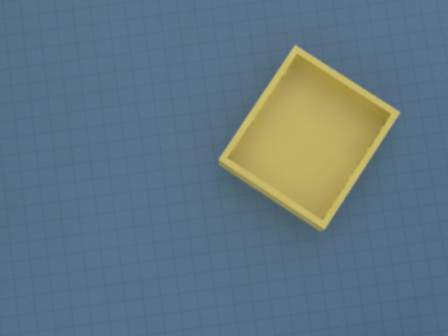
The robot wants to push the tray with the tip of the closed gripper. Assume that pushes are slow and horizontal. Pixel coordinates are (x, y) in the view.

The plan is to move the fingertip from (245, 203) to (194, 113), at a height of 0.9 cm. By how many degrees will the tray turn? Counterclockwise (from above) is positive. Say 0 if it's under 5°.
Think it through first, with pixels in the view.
In the view, it goes mostly up.
The center of mass is at (307, 139).
The push's line passes left of the center of mass.
Pushing up, left of the center of mass, turns it clockwise.
Answer: -18
